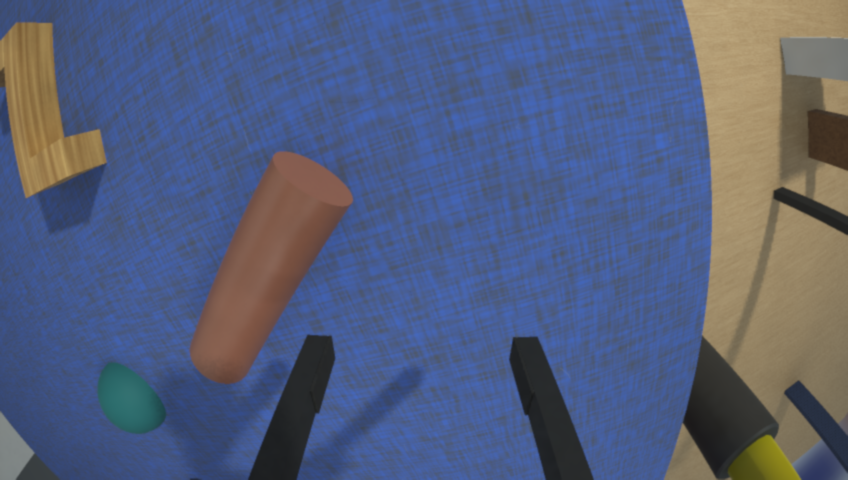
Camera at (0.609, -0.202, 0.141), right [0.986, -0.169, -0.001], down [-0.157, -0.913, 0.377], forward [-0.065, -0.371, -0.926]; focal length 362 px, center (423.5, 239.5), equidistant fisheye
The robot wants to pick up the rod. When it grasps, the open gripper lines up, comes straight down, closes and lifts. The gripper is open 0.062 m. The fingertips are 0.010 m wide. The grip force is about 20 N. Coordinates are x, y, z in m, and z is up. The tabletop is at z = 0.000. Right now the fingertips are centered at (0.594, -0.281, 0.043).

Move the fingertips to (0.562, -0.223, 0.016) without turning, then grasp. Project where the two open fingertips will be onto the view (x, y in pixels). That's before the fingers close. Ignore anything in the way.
(234, 188) and (391, 184)

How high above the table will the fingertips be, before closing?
0.016 m

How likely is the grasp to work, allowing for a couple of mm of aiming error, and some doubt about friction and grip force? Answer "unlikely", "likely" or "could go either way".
unlikely
